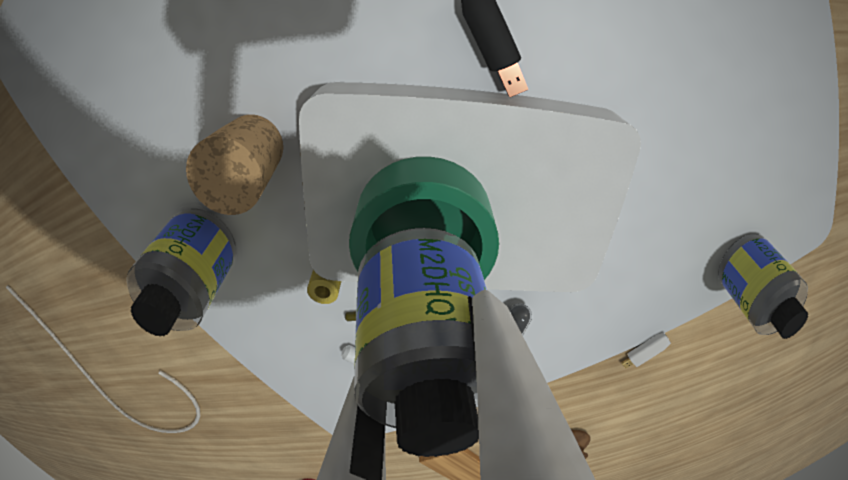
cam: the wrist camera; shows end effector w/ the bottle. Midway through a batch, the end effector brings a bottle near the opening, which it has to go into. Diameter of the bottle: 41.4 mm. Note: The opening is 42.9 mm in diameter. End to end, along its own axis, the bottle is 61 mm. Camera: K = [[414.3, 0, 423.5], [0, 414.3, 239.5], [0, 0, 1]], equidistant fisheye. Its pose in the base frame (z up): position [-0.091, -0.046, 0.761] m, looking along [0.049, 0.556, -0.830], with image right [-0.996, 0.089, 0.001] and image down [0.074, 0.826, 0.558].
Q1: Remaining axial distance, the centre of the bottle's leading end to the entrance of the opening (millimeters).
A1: 13 mm
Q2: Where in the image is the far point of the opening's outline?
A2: (423, 294)
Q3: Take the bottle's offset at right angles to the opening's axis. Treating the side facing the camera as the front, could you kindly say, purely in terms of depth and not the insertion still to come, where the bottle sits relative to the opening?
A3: Behind it
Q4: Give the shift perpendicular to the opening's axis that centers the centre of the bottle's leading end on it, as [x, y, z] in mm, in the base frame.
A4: [-1.9, -0.6, 0.0]
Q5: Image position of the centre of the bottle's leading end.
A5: (418, 274)
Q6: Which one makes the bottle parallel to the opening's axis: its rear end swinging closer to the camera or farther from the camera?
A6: closer
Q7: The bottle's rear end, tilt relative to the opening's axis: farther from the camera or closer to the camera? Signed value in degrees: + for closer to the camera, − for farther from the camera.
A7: -3
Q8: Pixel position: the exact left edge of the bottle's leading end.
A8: (364, 276)
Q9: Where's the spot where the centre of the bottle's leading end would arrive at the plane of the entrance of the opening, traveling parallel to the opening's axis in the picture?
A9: (419, 252)
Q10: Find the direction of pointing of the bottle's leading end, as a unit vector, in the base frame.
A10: [0.08, -0.07, -0.99]
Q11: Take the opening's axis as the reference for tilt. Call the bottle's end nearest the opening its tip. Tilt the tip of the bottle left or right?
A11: Right
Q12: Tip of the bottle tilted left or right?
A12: Left
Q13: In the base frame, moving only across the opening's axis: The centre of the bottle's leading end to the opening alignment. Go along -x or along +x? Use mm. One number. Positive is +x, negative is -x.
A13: -2
